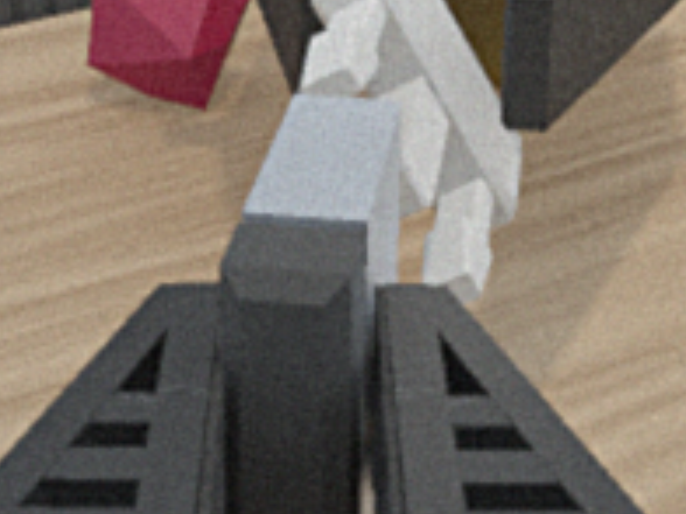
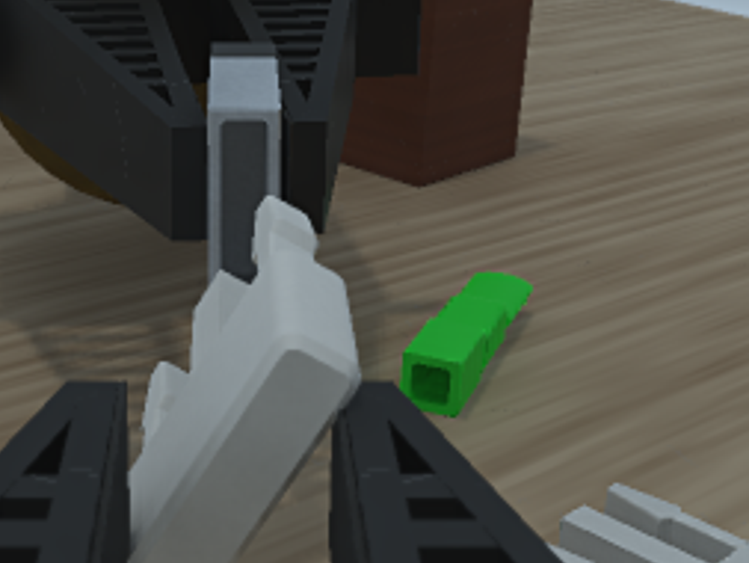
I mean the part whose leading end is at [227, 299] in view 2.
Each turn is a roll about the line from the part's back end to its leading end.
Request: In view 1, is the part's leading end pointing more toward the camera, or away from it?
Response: Toward
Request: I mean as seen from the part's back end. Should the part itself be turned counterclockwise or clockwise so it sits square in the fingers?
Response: Counterclockwise
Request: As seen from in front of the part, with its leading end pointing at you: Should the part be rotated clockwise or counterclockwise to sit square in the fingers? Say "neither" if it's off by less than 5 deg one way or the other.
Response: Clockwise
